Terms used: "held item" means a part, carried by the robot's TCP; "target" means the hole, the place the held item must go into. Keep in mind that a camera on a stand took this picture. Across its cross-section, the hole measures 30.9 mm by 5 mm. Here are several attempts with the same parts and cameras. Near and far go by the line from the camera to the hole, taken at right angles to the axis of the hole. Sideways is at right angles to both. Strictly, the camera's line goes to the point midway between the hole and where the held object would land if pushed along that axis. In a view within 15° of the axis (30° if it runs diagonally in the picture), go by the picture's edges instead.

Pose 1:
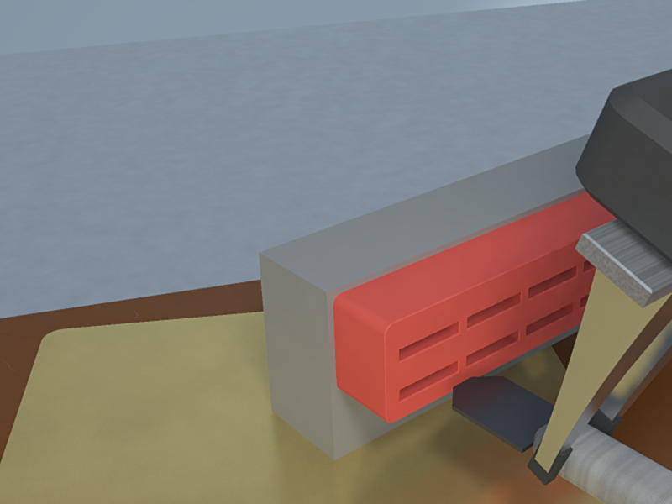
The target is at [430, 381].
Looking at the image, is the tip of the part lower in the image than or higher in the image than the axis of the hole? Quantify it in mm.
Higher, 5.7 mm
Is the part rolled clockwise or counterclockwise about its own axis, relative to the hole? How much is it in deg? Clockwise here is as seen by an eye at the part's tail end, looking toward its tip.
0 deg
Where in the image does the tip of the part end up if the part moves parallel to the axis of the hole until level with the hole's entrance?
[438, 369]
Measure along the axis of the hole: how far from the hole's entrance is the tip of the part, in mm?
12.7 mm

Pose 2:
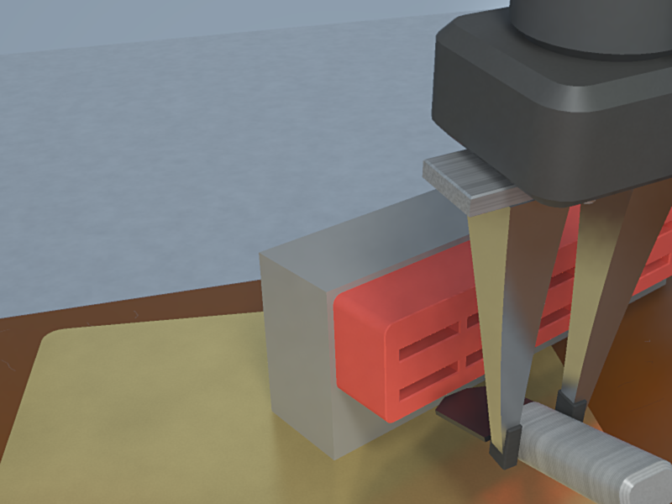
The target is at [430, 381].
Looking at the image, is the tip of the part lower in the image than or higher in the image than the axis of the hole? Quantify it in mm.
Higher, 1.0 mm
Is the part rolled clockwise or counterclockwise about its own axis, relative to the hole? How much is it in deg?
Counterclockwise, 2 deg
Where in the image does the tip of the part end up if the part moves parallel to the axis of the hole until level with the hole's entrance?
[434, 380]
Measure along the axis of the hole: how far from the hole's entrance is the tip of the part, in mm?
11.8 mm

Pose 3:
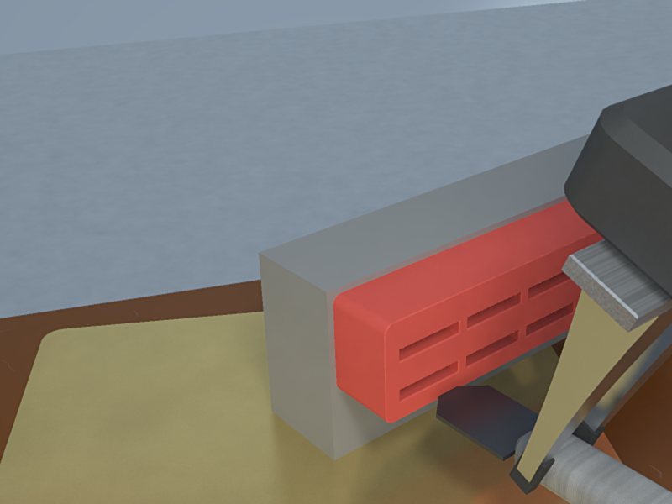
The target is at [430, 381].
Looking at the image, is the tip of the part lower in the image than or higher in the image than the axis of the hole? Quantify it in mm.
0.0 mm
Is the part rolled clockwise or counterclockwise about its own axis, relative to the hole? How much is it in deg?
0 deg
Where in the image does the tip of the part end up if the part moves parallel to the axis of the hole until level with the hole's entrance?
[430, 381]
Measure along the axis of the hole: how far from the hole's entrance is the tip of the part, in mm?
9.8 mm

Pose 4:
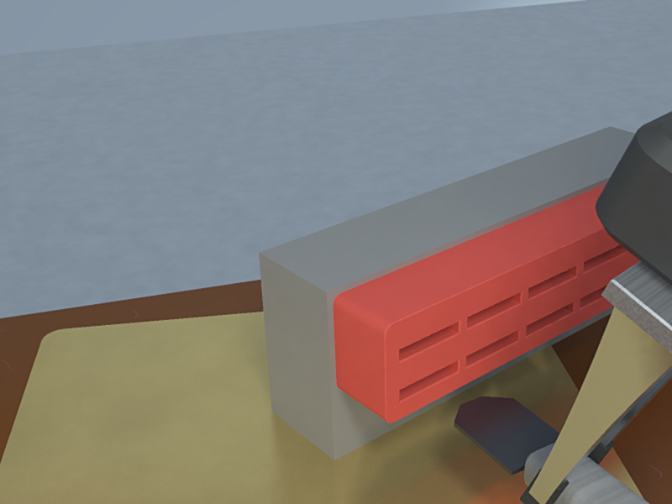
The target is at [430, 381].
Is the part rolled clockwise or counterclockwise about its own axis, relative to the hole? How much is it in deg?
0 deg
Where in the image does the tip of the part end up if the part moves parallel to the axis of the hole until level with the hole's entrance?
[440, 382]
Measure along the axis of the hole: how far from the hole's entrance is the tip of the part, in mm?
16.9 mm

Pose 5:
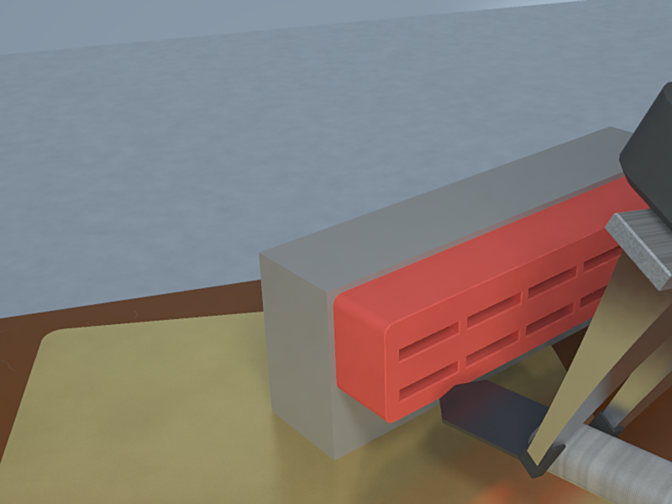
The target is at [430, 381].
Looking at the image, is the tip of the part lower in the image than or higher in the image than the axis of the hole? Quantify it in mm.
Lower, 0.3 mm
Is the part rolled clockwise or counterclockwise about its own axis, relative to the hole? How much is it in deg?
Counterclockwise, 6 deg
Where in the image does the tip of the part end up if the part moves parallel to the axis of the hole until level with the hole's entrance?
[429, 381]
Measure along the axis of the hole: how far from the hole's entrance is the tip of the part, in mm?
9.7 mm

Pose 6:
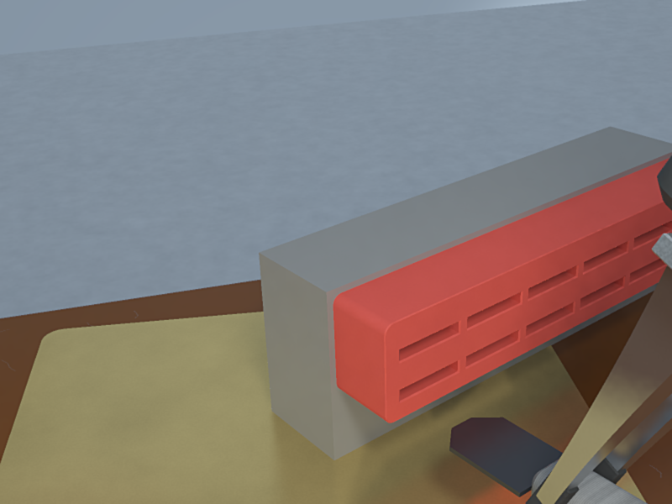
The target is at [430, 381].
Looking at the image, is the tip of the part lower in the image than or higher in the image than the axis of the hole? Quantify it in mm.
Lower, 7.5 mm
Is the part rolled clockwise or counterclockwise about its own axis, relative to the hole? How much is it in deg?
Clockwise, 1 deg
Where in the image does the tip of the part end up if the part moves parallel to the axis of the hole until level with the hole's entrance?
[420, 397]
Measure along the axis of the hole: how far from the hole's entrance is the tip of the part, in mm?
22.1 mm
